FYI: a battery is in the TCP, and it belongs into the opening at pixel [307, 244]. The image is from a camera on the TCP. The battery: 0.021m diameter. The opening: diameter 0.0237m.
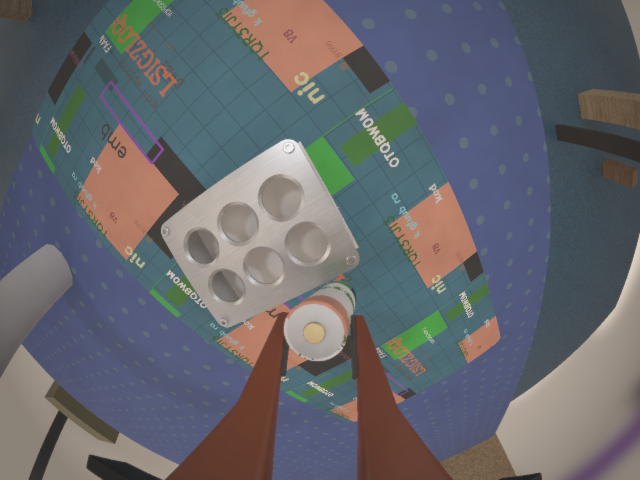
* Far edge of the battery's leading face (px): [337, 314]
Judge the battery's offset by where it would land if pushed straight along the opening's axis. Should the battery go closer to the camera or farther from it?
Closer
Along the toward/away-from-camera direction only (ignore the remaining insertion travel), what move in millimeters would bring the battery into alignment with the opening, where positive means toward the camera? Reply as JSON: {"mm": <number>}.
{"mm": 29.5}
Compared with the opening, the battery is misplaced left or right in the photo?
Right
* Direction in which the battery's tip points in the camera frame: [0.18, 0.07, 0.98]
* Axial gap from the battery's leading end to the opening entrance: 8.8 mm
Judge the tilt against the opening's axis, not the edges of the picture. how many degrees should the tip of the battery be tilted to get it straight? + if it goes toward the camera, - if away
+17°
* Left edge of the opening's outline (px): [287, 243]
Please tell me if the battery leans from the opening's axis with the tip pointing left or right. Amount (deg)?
Right, 10°
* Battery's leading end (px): [338, 297]
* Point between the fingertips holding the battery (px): [321, 316]
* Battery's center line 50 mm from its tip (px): [324, 317]
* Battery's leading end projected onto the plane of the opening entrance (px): [338, 291]
